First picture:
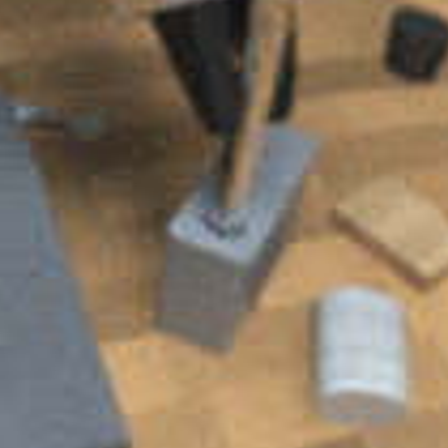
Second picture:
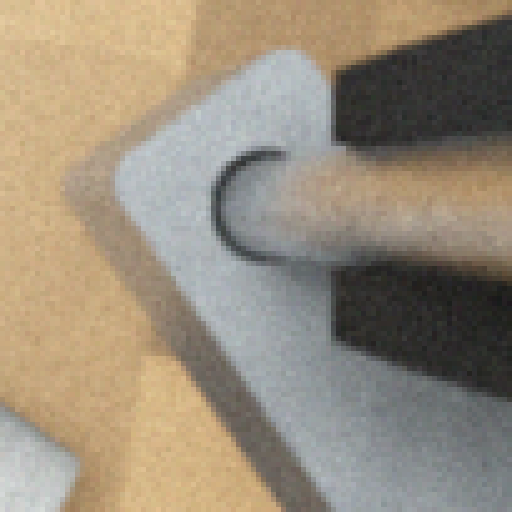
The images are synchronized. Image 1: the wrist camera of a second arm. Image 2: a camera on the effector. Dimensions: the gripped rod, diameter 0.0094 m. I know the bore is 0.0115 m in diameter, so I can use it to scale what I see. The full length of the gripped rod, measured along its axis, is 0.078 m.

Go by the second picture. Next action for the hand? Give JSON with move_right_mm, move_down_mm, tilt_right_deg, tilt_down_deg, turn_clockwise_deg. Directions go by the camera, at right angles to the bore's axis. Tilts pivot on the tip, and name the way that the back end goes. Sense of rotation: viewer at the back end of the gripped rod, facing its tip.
{"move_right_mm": 0.1, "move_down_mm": 0.0, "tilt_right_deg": 0, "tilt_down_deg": 0, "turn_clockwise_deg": 0}

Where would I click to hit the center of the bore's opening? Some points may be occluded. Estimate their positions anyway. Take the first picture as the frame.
[225, 222]

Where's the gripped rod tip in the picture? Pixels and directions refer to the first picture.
[225, 222]

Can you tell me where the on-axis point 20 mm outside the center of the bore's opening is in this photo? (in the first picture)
[237, 164]

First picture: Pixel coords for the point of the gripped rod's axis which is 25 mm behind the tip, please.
[241, 148]

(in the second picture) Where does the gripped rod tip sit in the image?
[266, 206]

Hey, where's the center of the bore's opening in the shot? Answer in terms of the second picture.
[266, 206]

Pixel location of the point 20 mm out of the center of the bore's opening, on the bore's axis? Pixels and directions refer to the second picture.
[326, 206]

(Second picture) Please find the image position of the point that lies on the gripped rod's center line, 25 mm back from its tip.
[343, 206]

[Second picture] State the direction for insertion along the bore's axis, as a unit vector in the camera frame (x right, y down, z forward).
[-0.20, 0.00, 0.98]

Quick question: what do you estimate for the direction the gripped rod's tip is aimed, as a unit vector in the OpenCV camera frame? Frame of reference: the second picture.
[-0.20, 0.00, 0.98]

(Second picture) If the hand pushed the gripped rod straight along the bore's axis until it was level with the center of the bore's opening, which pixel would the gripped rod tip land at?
[265, 206]

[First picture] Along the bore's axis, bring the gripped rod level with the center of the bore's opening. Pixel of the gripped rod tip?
[225, 222]
